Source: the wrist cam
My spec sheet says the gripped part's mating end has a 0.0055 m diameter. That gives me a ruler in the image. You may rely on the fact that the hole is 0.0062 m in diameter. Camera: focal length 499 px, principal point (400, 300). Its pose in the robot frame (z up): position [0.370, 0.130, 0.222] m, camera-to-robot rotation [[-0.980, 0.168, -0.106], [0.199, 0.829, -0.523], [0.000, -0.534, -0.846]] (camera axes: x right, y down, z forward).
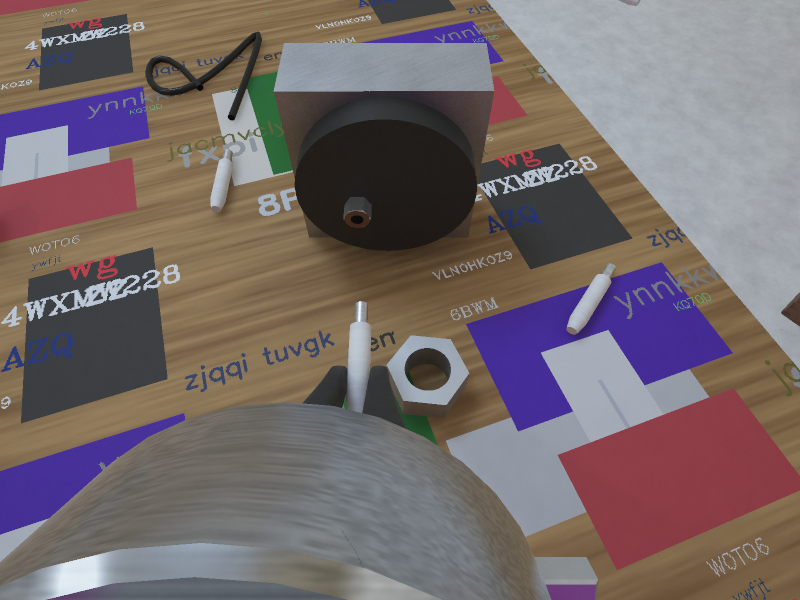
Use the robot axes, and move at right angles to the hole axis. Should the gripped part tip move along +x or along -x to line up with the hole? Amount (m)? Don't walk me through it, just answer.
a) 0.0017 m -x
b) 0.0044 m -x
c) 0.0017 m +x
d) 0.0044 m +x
d

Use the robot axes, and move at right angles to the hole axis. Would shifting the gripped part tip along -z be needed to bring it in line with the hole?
yes

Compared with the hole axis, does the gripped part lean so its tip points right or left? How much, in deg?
0°

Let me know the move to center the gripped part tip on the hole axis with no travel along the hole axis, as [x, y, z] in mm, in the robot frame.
[4.4, -0.9, -5.7]

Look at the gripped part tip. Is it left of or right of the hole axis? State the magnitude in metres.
0.0039 m right

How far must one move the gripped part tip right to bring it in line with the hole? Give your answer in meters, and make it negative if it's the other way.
-0.0039

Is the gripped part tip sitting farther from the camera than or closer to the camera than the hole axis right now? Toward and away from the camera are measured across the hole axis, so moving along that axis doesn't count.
closer

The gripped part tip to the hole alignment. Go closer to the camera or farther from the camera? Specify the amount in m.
0.0062 m farther

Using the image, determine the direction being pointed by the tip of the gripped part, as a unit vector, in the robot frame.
[-0.19, -0.98, 0.01]

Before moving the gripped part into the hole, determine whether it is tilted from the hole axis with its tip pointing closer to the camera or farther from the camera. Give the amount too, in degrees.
0°
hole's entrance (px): (357, 219)
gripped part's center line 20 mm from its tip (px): (359, 347)
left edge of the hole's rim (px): (350, 219)
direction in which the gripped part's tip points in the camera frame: [-0.01, -0.85, 0.53]

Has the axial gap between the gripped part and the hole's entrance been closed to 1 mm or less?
no
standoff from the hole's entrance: 0.0504 m
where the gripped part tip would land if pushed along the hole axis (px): (366, 211)
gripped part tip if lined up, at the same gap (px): (351, 310)
